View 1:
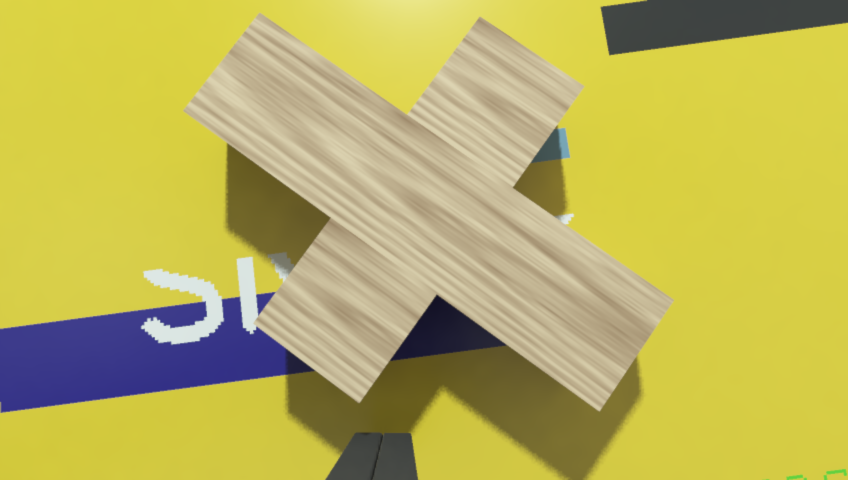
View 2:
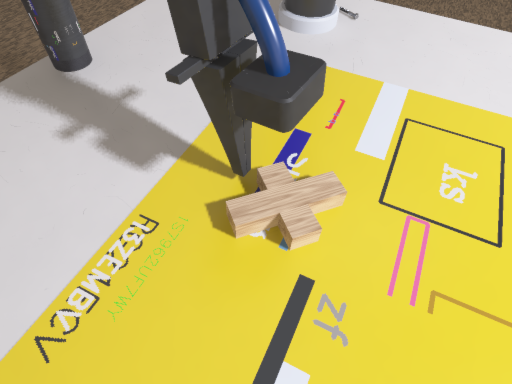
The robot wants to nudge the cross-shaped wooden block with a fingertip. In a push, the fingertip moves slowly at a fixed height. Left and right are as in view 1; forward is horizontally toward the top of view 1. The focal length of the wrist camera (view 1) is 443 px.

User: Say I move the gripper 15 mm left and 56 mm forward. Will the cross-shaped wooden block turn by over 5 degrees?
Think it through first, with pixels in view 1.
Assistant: The push goes from (384, 456) to (319, 194).
In view 1, it goes mostly up.
The center of mass is at (422, 210).
The push's line passes left of the center of mass.
Pushing up, left of the center of mass, turns it clockwise.
Answer: Yes.
